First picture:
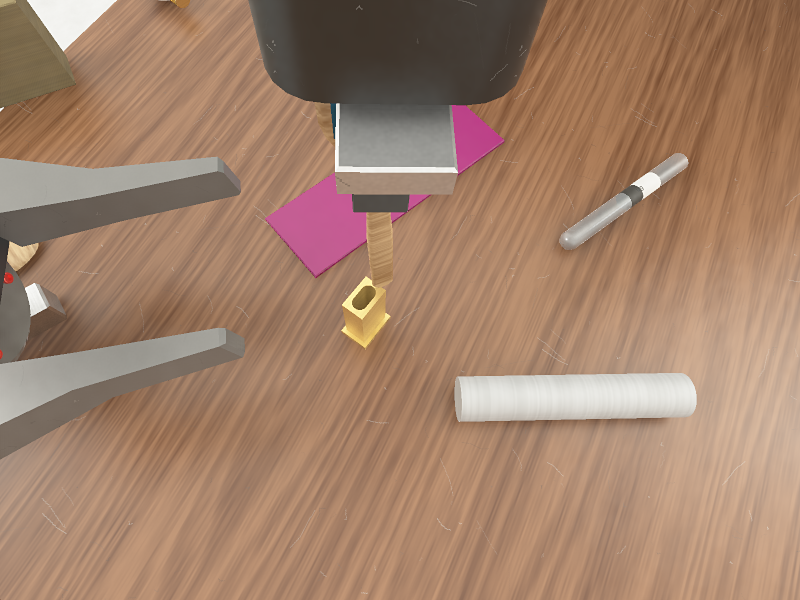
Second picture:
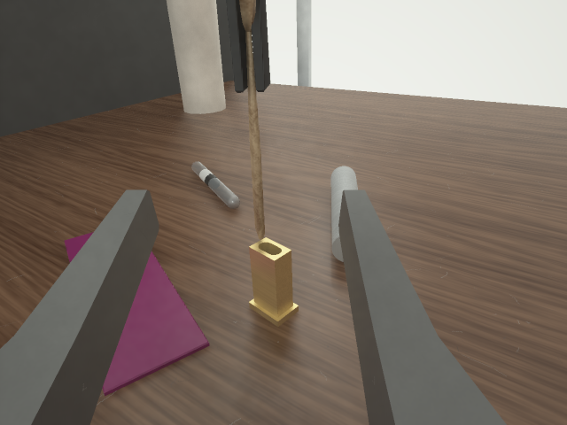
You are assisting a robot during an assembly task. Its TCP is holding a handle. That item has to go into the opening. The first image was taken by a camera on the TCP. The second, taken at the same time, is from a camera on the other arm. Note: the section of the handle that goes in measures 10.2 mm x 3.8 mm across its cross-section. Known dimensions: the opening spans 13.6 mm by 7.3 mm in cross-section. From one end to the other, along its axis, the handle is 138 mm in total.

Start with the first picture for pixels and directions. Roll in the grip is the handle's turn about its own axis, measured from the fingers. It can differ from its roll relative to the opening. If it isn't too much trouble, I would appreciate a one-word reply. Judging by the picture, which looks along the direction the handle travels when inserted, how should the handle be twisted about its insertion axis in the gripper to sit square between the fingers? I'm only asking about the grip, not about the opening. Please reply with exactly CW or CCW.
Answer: CW
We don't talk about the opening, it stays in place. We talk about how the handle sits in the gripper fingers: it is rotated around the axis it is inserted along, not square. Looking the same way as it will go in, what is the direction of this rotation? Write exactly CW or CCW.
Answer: CCW
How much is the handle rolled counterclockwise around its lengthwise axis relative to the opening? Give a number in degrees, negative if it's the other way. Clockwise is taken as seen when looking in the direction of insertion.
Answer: -31
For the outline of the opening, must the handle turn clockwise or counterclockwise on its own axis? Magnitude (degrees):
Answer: 31° counterclockwise
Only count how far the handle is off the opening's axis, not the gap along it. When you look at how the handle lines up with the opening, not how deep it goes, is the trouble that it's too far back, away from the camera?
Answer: Yes
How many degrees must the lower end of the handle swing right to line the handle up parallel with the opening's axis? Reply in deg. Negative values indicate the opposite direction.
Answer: -2
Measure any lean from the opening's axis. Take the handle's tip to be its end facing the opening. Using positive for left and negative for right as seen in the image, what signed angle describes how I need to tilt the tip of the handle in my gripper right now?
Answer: 2°
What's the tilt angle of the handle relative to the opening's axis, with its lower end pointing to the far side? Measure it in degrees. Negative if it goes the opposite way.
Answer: 1
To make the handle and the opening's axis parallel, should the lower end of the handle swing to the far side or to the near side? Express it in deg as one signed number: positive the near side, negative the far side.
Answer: 1
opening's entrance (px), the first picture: [364, 297]
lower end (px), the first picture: [382, 284]
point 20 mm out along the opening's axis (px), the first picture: [362, 279]
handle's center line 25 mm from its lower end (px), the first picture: [381, 261]
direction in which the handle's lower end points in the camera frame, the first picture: [0.00, 0.35, 0.94]
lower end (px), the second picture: [260, 236]
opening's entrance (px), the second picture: [269, 248]
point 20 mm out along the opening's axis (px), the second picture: [267, 213]
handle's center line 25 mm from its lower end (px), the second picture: [257, 193]
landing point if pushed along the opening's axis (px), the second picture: [260, 238]
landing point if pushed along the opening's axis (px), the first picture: [382, 285]
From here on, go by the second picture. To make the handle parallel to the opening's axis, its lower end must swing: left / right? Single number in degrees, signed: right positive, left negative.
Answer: 1
